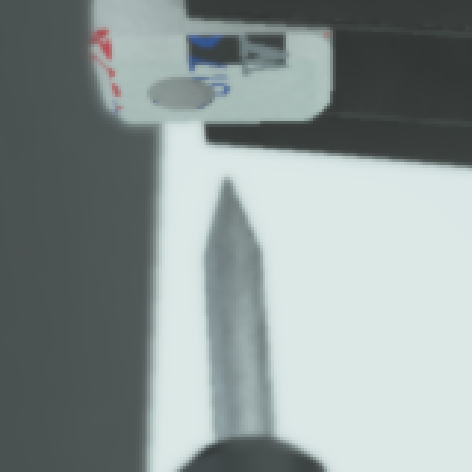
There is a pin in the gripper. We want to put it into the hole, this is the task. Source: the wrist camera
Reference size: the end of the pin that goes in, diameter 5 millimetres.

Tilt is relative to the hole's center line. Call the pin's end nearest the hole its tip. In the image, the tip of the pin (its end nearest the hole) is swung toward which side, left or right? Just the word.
left
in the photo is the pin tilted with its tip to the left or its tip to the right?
left
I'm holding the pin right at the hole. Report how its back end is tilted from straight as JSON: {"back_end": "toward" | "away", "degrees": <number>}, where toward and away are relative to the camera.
{"back_end": "toward", "degrees": 6.5}
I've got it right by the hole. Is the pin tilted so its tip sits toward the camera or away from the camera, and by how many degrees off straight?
Tip away from the camera, 6.5°
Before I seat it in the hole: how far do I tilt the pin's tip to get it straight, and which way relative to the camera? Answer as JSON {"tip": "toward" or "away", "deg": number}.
{"tip": "toward", "deg": 6.5}
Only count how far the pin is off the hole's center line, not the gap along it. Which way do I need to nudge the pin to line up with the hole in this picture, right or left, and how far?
Left, 3.9 mm
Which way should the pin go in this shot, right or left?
It should go left.
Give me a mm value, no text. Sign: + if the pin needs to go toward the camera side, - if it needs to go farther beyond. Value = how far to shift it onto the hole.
-2.9
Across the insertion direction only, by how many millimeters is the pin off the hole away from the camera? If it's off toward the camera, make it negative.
-2.9 mm
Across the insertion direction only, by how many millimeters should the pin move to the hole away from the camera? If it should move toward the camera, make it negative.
+2.9 mm
